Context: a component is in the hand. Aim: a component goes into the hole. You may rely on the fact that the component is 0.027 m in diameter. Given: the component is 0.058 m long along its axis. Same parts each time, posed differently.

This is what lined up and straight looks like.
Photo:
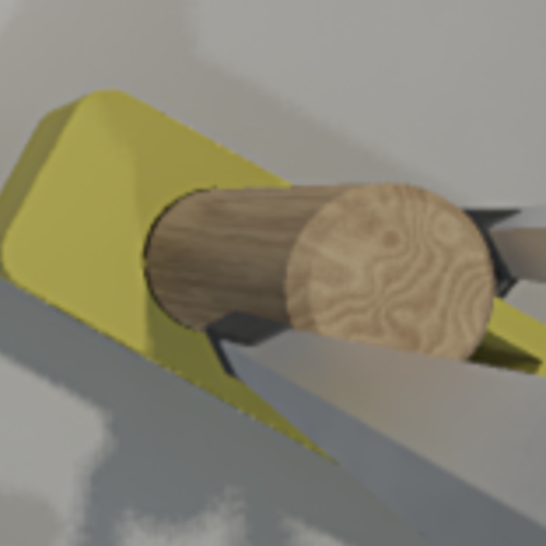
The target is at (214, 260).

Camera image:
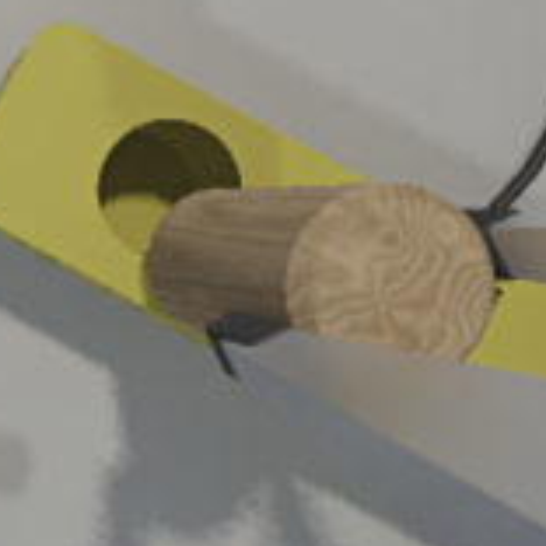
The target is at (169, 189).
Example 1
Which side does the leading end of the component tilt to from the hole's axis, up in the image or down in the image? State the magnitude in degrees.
0°

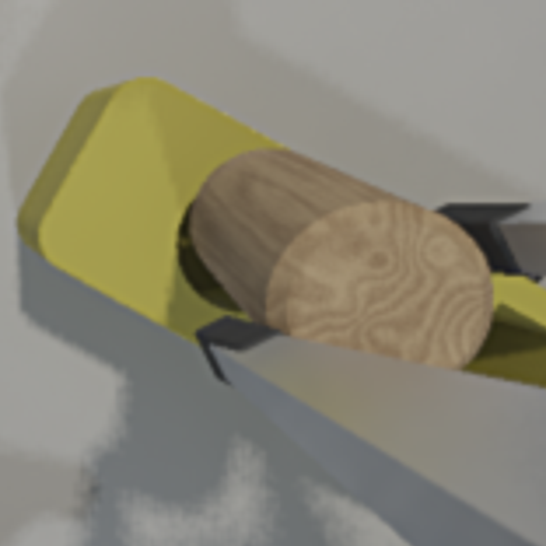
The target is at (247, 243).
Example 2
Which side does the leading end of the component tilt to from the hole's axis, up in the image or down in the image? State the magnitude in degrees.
Up, 9°

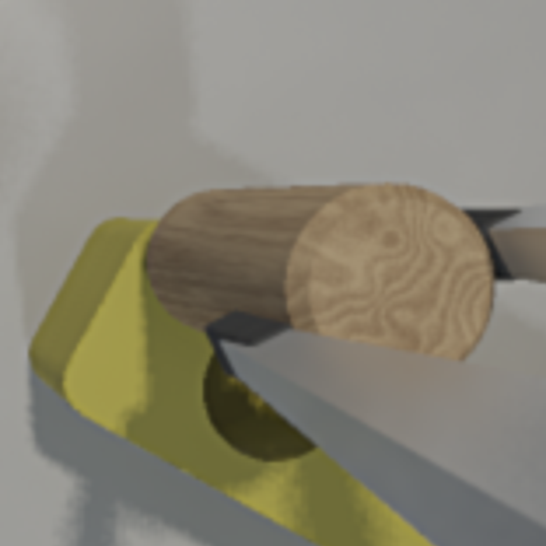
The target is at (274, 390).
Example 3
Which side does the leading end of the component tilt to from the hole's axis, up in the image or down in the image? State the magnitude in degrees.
0°

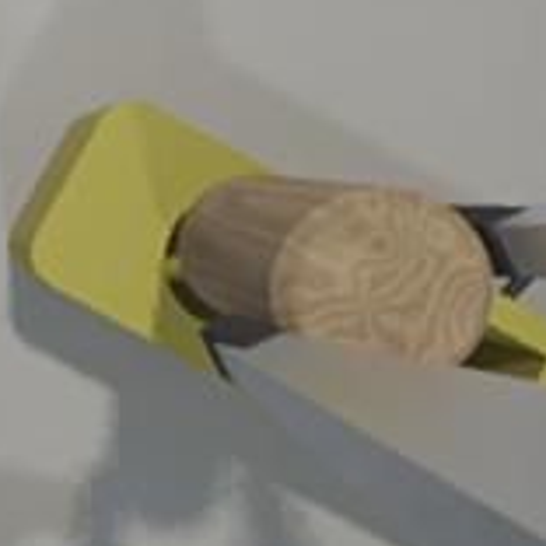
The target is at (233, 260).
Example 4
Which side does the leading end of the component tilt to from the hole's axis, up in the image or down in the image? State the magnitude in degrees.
Up, 3°

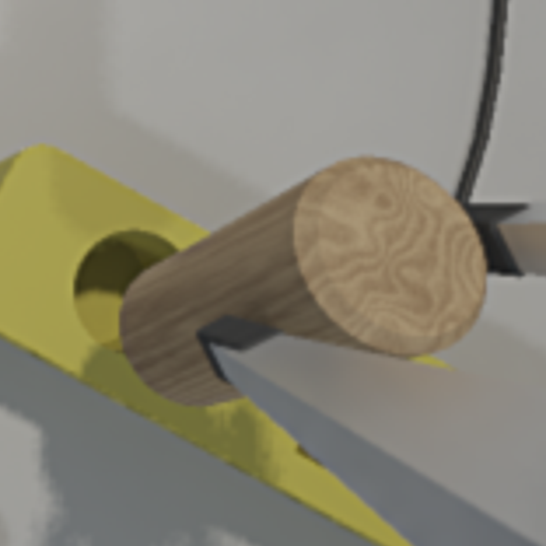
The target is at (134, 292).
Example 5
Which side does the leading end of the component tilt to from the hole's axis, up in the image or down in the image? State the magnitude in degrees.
Down, 16°

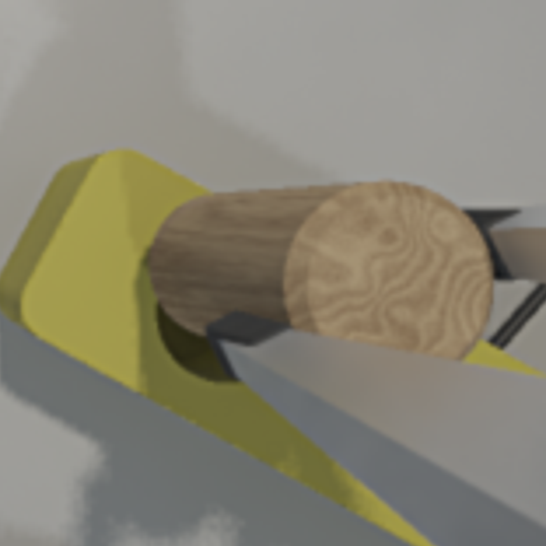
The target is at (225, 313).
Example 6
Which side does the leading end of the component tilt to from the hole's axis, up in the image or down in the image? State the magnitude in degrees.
0°
